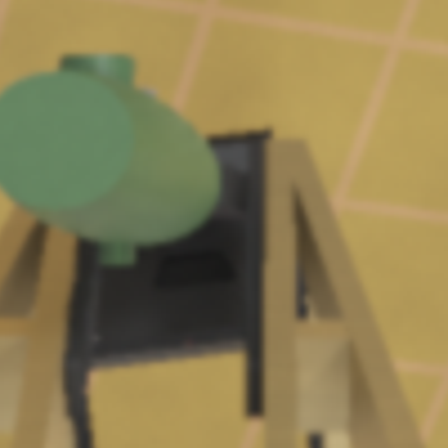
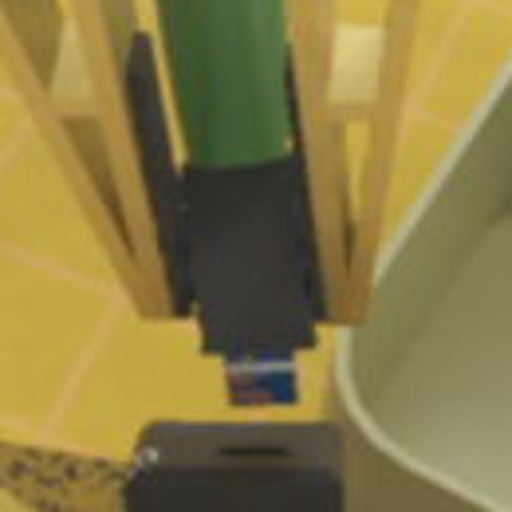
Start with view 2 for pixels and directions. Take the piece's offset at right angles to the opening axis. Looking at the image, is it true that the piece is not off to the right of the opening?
No
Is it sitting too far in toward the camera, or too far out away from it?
Too far out away from it
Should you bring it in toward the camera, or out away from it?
In toward the camera
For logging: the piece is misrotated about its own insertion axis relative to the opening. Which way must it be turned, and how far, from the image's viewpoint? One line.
counterclockwise 7 degrees
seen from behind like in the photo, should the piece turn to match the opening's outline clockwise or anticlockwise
anticlockwise
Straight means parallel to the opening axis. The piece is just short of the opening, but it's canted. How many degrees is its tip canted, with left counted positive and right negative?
-6°
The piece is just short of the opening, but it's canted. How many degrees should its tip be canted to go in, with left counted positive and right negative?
+6°
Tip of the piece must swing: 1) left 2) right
1
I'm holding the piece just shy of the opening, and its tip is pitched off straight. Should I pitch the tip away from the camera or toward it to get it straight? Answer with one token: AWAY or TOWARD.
TOWARD
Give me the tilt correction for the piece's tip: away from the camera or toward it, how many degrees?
Toward the camera, 3°
